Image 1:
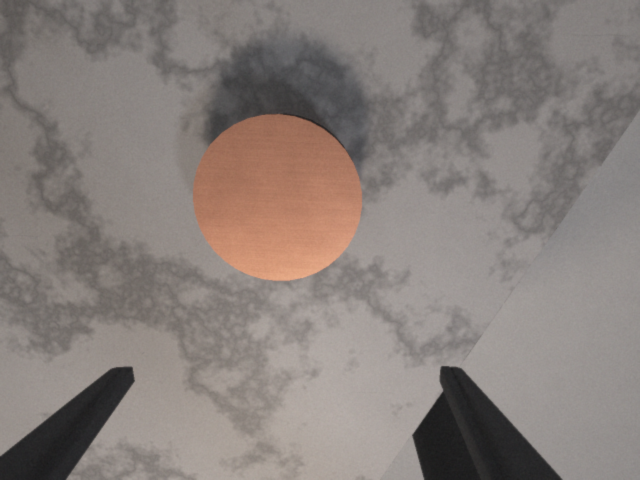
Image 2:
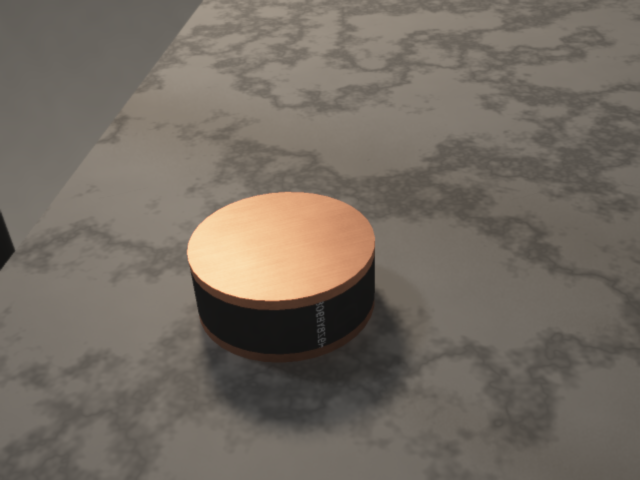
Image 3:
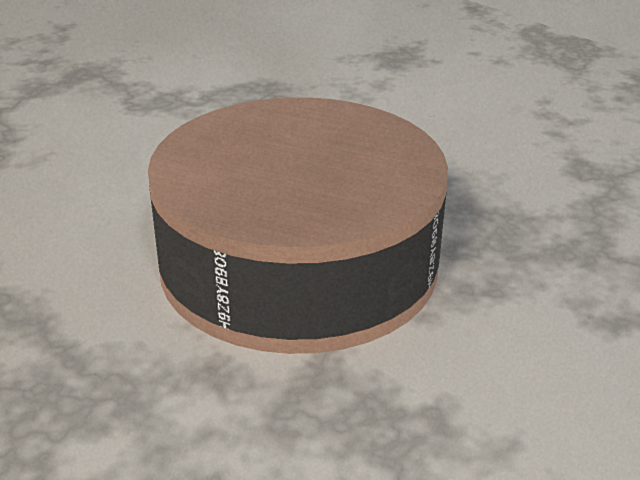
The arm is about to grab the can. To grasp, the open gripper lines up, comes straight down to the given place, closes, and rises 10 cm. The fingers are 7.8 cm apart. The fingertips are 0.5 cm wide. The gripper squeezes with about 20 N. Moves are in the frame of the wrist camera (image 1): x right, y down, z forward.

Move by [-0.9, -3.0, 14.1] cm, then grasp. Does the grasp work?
No

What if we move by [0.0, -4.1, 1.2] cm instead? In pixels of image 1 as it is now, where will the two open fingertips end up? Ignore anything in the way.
[153, 216] and [427, 215]

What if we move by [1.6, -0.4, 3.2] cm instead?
[225, 329] and [460, 329]

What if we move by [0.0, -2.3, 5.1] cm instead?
[194, 268] and [400, 267]

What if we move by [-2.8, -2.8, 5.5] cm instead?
[125, 254] and [326, 254]

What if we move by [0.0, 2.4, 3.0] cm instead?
[175, 416] and [412, 416]

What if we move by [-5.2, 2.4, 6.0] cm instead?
[70, 385] and [264, 385]

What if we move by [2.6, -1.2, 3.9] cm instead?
[258, 304] and [481, 303]
